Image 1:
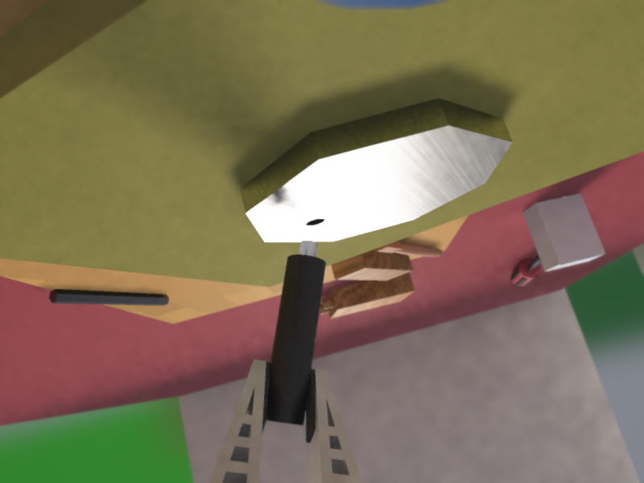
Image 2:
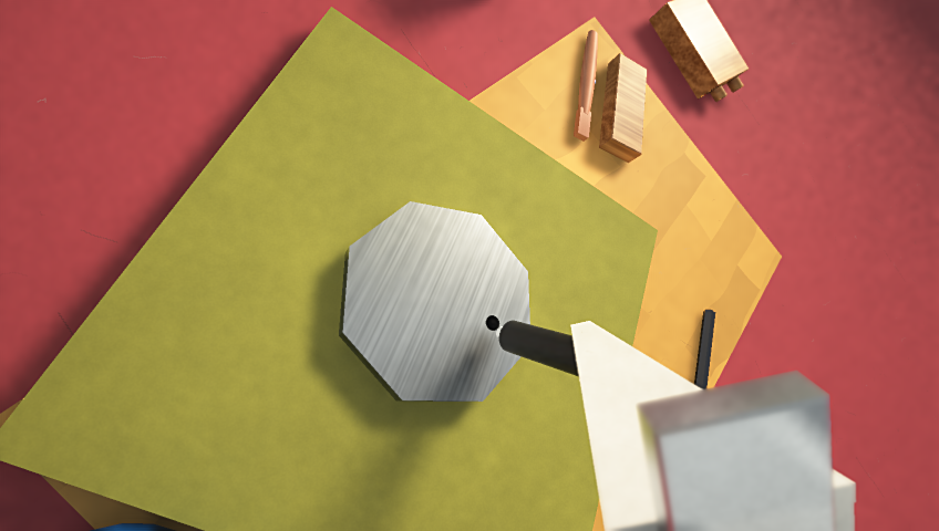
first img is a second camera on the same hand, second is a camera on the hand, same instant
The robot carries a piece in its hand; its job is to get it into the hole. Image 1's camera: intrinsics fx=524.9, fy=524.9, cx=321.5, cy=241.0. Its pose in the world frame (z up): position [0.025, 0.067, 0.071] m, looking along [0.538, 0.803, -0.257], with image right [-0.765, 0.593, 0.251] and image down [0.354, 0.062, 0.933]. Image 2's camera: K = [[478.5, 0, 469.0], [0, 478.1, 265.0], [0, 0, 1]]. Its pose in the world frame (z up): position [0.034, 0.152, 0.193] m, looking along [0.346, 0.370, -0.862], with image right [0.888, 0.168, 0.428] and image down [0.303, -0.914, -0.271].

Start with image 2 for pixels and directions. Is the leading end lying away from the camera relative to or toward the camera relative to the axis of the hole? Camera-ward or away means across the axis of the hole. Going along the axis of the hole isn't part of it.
Toward
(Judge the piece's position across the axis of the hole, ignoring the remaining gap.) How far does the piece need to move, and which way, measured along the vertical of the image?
5 mm toward the top
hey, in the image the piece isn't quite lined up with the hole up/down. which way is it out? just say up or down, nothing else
down
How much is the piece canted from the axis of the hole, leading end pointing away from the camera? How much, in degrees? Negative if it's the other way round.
-5
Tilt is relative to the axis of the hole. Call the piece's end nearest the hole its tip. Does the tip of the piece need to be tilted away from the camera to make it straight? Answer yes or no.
yes
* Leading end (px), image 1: (309, 242)
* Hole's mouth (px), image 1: (315, 222)
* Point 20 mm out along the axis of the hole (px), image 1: (330, 279)
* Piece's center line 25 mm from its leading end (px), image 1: (297, 319)
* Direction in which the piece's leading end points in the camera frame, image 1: [0.13, -0.94, 0.32]
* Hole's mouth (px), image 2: (492, 323)
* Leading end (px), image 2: (501, 333)
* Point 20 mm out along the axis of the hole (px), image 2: (517, 314)
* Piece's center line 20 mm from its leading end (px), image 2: (536, 343)
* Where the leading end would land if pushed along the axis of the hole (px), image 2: (492, 335)
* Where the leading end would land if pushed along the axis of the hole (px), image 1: (303, 221)
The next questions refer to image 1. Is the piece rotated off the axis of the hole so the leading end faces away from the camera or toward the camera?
Away
